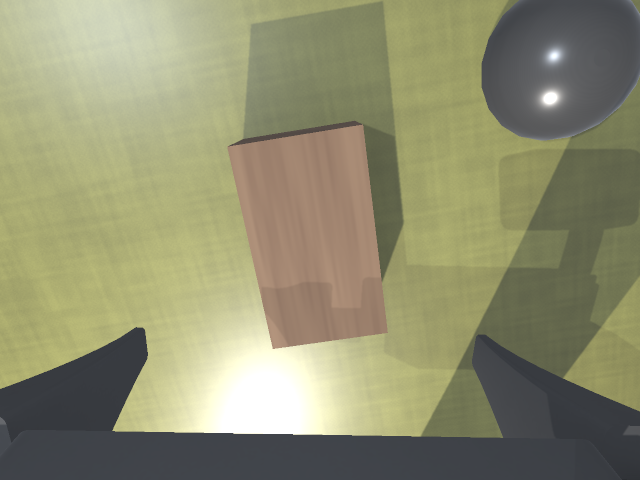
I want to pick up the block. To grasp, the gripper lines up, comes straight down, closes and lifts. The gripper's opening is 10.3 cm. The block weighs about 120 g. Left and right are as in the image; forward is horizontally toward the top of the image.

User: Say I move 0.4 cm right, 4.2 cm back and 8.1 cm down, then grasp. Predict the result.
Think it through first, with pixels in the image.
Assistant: Open fingertips: (224, 325) and (416, 329)
Their height above the table: 1.6 cm
Way in: clear.
The fingers overlap it by 2.2 cm from their tips.
They meet a corner or a slope.
That's too steep for friction to hold.
Answer: It slips out as the fingers close.

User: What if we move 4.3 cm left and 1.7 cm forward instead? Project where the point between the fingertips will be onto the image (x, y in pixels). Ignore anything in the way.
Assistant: (167, 296)

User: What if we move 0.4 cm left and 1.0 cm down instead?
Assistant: (298, 328)

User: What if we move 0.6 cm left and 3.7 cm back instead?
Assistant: (293, 438)

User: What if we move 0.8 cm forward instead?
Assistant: (311, 322)
